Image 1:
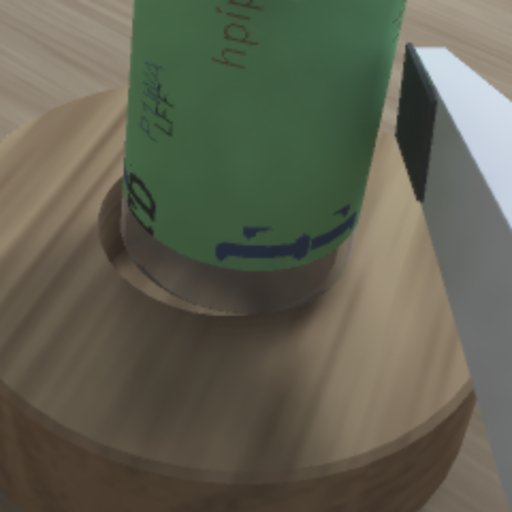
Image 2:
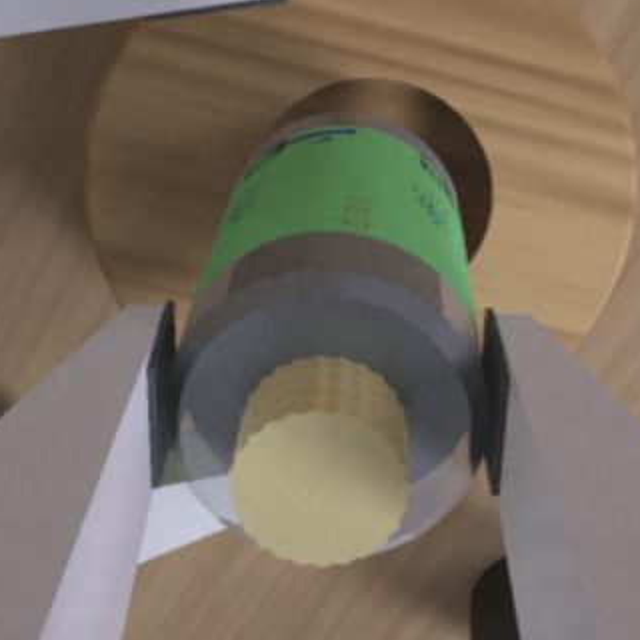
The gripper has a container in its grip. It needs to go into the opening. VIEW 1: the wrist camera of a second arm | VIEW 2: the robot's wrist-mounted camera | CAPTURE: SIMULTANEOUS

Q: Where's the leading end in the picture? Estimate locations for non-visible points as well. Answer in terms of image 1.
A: (235, 237)
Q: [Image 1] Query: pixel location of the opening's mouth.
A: (218, 225)
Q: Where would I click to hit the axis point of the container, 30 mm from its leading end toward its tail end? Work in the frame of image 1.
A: (258, 72)
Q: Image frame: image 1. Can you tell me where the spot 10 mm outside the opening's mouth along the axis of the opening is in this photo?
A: (224, 175)
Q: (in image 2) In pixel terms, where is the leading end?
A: (344, 219)
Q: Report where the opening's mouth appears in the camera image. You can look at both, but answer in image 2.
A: (370, 198)
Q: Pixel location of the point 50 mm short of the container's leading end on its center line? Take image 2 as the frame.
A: (331, 360)
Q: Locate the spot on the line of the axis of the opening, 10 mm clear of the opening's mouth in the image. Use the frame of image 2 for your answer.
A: (369, 220)
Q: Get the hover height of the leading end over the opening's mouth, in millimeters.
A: 1.6 mm
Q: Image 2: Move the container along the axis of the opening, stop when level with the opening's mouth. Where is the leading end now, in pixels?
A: (345, 215)
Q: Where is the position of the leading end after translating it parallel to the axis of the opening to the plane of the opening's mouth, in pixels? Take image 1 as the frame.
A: (234, 245)
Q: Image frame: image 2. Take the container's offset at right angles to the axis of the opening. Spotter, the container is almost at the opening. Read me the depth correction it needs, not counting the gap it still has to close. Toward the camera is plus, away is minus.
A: +3.2 mm
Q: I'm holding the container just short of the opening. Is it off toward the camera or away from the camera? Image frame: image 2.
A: It's off away from the camera.
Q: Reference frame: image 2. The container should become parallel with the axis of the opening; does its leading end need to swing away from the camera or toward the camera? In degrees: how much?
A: Away, 0.2 deg
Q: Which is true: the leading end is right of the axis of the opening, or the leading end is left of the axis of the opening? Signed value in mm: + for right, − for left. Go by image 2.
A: -3.7
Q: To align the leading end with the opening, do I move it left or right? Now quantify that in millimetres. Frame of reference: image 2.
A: Right, 3.7 mm
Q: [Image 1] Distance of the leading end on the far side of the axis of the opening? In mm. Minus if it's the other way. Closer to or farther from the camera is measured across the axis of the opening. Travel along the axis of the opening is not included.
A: -4.0
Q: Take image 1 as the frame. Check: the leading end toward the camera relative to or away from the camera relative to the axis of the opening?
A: Toward
